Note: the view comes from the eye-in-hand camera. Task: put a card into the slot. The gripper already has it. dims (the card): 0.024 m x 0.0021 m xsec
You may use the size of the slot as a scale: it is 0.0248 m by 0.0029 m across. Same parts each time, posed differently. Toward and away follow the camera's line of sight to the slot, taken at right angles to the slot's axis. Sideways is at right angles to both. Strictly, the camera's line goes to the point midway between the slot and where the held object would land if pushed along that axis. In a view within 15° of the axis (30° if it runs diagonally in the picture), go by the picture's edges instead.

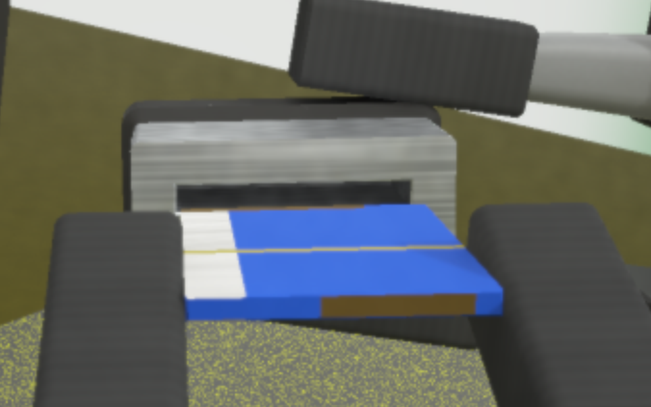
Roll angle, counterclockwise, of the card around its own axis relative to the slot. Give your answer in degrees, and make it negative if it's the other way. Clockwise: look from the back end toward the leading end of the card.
0
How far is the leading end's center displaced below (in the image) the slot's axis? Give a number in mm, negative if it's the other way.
0
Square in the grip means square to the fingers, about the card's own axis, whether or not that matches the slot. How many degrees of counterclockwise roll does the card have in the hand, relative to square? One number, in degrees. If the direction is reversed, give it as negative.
0

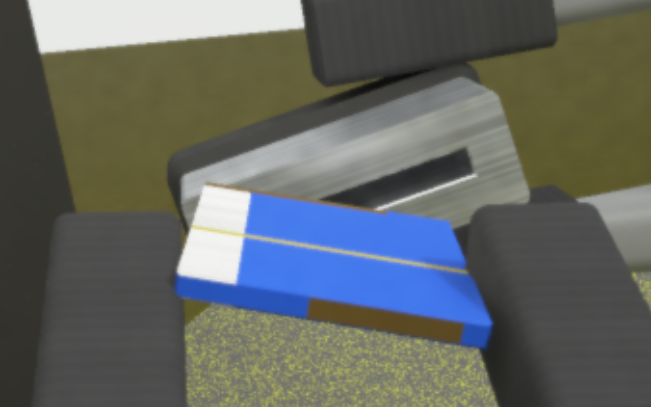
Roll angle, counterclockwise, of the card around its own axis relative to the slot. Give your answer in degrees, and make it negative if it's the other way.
-28
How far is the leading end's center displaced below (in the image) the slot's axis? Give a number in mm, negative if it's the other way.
0
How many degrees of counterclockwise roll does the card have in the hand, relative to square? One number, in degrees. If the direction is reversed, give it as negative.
-9

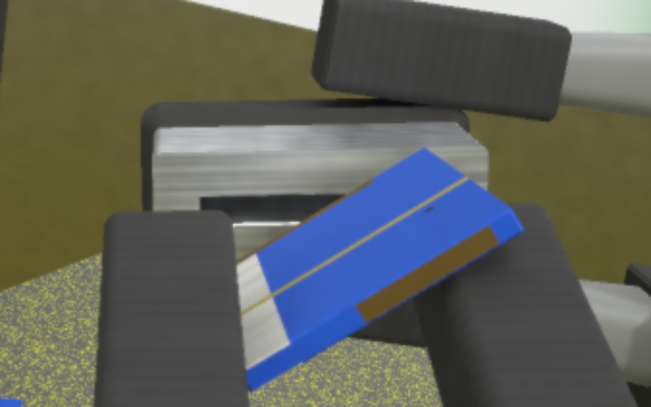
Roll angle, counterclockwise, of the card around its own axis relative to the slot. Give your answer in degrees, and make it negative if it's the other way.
30
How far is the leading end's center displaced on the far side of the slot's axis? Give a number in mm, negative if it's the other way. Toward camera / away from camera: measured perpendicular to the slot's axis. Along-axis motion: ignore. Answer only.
0
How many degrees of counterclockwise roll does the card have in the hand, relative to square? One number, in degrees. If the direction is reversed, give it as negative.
30

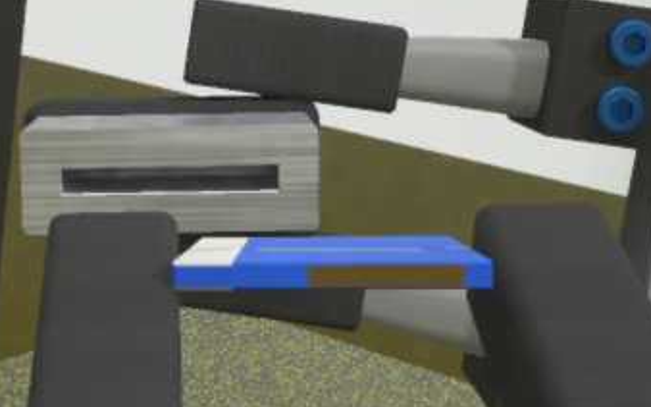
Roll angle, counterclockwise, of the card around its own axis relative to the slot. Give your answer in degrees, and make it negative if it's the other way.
0
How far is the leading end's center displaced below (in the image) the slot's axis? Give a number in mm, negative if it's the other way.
3
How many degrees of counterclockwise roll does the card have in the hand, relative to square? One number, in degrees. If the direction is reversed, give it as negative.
0

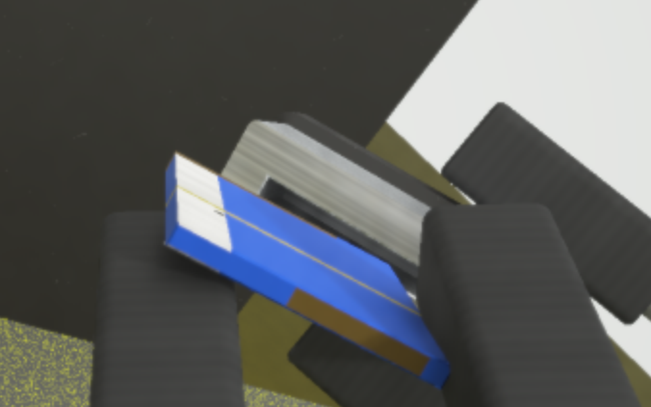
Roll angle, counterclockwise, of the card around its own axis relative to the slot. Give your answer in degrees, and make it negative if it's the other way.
0
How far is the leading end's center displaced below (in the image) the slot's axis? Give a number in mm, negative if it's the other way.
-4
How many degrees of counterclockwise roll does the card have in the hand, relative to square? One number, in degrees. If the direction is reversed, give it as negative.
-30
